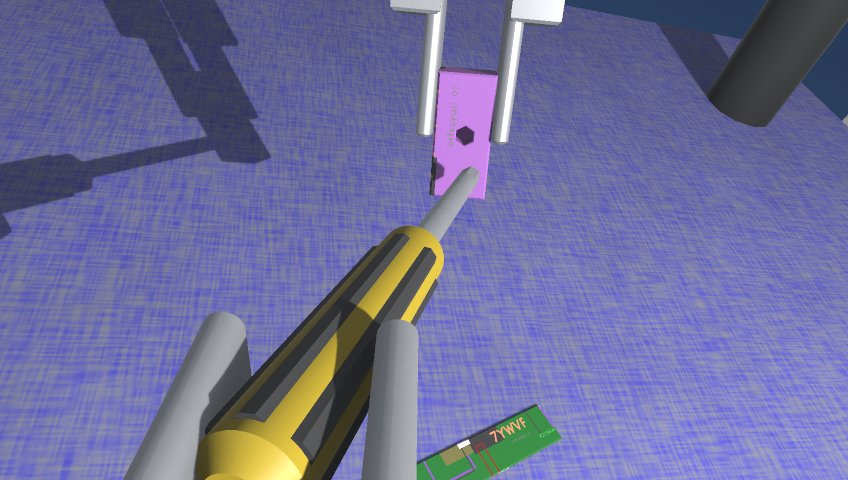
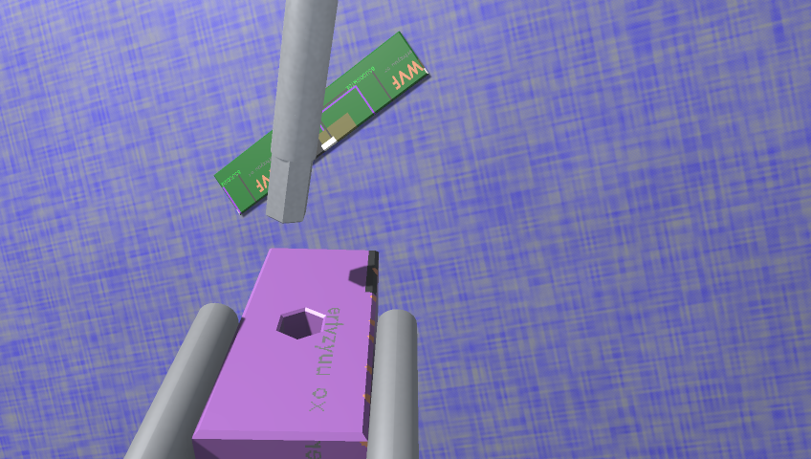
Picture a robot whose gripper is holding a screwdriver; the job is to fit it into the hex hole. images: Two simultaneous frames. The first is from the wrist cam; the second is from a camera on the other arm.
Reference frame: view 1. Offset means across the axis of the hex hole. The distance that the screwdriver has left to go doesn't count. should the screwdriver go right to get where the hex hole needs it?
no
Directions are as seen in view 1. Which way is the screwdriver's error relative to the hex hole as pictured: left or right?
Right
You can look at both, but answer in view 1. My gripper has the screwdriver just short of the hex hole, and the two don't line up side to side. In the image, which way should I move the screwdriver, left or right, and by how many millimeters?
Left, 2.5 mm
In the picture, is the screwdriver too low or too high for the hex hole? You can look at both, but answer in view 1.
It's too low in the picture.
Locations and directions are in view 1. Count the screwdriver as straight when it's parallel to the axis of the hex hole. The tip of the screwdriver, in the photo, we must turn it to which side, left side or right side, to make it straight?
left
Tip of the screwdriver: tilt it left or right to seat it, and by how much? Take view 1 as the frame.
Left by 9.8°
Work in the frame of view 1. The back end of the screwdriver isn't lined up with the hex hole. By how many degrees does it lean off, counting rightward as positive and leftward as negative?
-9.8°
